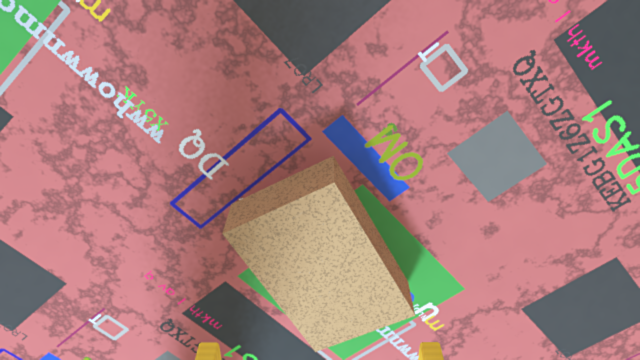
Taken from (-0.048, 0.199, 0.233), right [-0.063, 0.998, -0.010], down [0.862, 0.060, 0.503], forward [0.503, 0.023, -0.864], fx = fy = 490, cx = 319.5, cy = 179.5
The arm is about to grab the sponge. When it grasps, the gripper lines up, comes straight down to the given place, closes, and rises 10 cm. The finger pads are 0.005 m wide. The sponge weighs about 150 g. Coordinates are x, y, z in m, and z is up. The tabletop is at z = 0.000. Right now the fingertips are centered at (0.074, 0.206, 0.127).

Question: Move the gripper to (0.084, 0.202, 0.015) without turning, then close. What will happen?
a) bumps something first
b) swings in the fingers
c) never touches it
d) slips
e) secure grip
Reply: d

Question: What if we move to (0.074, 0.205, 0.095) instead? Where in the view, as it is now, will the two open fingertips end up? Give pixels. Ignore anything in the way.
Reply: (232, 281) and (401, 280)

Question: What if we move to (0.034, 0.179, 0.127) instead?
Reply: (115, 242) and (344, 241)

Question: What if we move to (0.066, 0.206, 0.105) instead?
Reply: (231, 281) and (412, 280)

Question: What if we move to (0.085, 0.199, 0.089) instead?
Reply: (223, 289) and (381, 288)

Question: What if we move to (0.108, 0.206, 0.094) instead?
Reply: (238, 340) and (391, 340)

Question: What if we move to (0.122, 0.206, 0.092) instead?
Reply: (240, 359) and (386, 359)

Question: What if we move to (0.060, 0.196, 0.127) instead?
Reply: (185, 316) and (393, 316)
